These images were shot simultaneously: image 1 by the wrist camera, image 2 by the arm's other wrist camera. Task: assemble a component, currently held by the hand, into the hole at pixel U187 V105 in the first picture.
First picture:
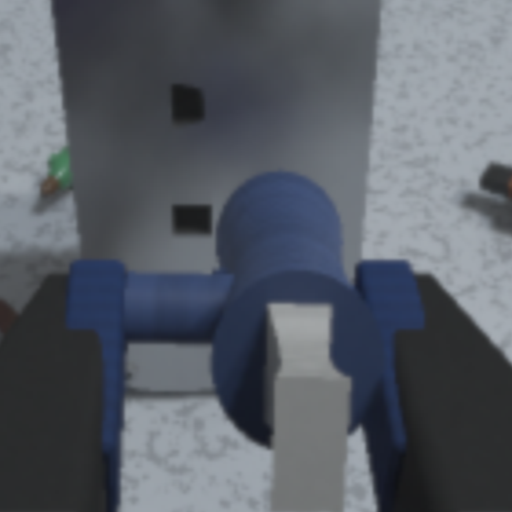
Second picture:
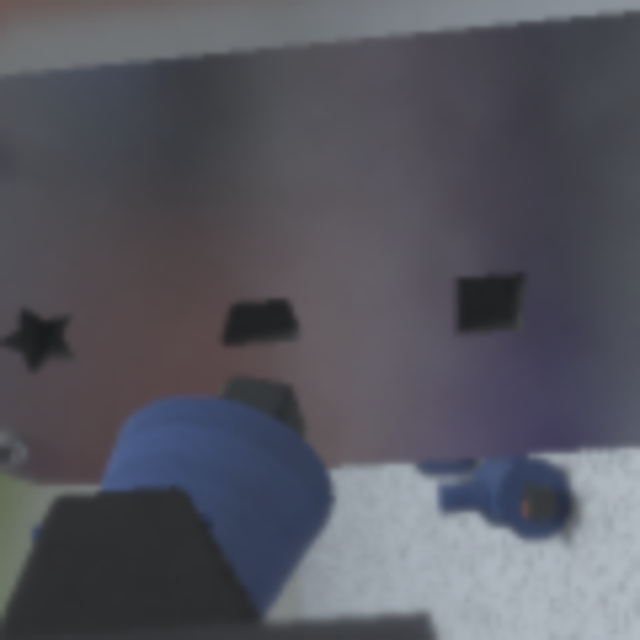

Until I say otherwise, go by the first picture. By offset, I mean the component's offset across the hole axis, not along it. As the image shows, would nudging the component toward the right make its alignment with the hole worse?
Yes
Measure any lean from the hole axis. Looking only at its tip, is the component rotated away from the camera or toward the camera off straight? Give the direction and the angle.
Away from the camera, 21°
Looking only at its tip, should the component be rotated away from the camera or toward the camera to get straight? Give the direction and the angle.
Toward the camera, 21°
